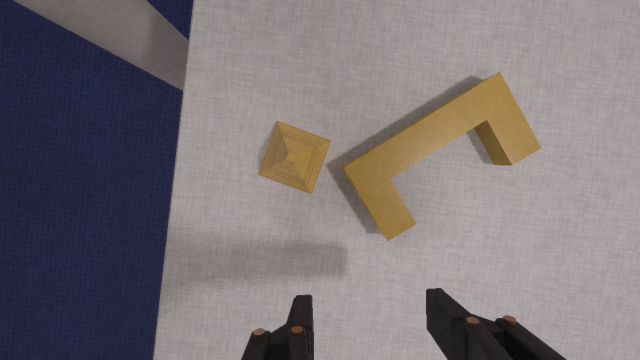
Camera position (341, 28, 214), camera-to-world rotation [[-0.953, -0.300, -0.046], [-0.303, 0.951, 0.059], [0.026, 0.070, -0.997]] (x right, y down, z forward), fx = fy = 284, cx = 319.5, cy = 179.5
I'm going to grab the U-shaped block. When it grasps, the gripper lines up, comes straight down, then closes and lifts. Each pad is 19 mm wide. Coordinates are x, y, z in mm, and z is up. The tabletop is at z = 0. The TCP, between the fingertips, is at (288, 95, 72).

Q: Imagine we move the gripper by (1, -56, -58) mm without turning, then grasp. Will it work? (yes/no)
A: yes
